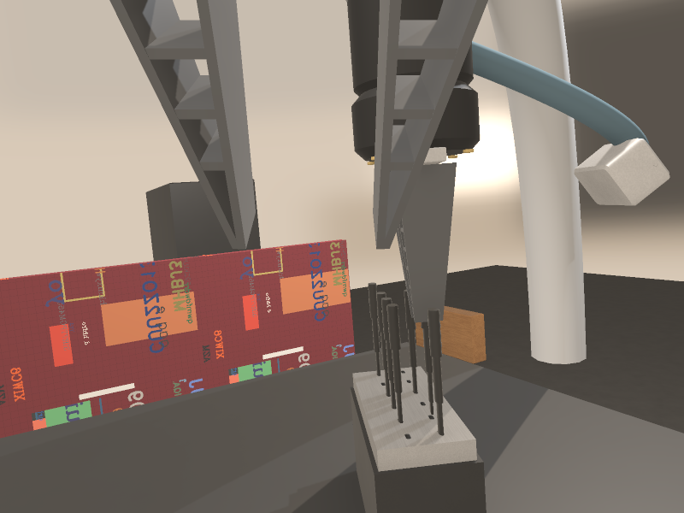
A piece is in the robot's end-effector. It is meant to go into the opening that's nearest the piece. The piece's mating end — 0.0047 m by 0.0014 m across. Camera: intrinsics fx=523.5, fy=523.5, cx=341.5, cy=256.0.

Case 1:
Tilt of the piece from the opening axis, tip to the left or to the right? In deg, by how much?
0°

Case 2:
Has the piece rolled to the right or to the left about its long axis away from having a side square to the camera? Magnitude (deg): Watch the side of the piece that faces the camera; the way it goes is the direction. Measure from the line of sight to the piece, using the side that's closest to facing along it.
Unclear from this view: somewhere between 25° left and 26° right. A closer look or another angle would help.

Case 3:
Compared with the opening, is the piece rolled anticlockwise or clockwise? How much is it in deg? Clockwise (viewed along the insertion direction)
Hard to tell from this view: probably between 46° clockwise and 6° anticlockwise. I'd look again from closer, or from another side.

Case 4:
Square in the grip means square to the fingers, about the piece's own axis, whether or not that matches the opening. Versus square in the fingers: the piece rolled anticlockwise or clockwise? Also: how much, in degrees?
Can't tell exactly from this view: somewhere between 42° clockwise and 10° anticlockwise. I'd look again from closer, or from another side.
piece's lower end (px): (431, 413)
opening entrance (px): (431, 417)
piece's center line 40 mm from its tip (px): (427, 340)
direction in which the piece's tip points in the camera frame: [0.08, 0.99, 0.11]
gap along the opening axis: 3 mm
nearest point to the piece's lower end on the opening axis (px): (430, 412)
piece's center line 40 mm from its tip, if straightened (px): (427, 339)
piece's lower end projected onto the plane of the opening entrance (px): (432, 418)
